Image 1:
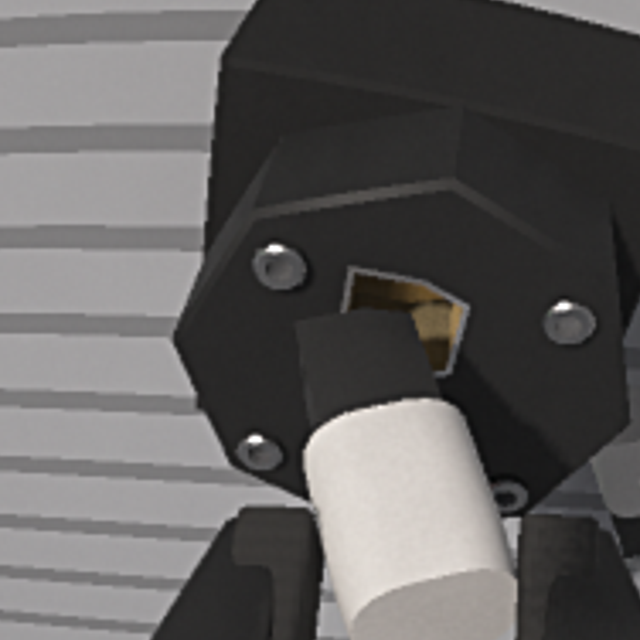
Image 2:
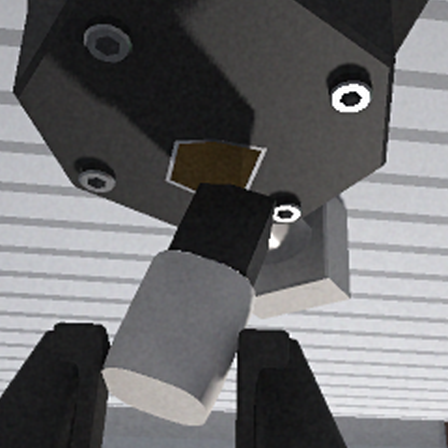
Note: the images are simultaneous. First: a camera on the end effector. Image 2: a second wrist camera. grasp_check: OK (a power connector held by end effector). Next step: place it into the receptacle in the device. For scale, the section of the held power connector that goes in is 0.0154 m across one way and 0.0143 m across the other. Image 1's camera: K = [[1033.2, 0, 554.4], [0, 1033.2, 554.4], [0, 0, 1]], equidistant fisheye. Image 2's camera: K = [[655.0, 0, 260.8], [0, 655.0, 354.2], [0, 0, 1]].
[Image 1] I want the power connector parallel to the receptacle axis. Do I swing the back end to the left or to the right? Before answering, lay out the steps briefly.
Tip at (356, 354)
30 mm back along its center line: (413, 547)
If it were straight, that would be at (322, 540)
The difference has a component of 91.7 px to the right
At about 9.46 px/mm, that's 91.7 / 9.46 = 9.7 mm
Its back end leans asin(9.7 / 30) = 19° that way, so its tip points to the left
=> Left
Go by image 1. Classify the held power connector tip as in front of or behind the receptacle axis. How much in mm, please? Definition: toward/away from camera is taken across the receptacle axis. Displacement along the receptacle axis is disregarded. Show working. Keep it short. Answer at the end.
Image 1: tip at (356, 354), receptacle at (400, 329)
Image 2: tip at (236, 212), receptacle at (212, 169)
Let g be the gap along the axis, d the offset away from image 1's camera, and s the offset to the right in image 1
s ≈ -4.9 mm
In image 1 it looks 3.8 mm out along the axis: 0.63 g + 0.78 d + 0.02 s = 3.8
In image 2 it looks 7.5 mm out along the axis: 0.8 g - 0.59 d - 0.09 s = 7.5
Solving: g = 7.8 mm, d = -1.3 mm
=> In front, 1.3 mm
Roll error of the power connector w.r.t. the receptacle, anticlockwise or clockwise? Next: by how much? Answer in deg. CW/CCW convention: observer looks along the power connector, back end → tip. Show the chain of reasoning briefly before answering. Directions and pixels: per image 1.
Across its tip, its midline runs from (300, 365) to (412, 343)
Matched to the receptacle, that would run from (300, 357) to (411, 352)
So it's rolled about 12° anticlockwise
=> Anticlockwise, 12 degrees
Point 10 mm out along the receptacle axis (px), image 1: (392, 379)
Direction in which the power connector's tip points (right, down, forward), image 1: [-0.32, -0.80, 0.51]
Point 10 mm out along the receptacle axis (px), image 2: (211, 215)
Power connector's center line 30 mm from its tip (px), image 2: (176, 348)
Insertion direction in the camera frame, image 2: [0.01, -0.93, 0.35]
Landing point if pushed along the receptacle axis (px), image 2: (237, 177)
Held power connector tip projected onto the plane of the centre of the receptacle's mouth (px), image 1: (364, 316)
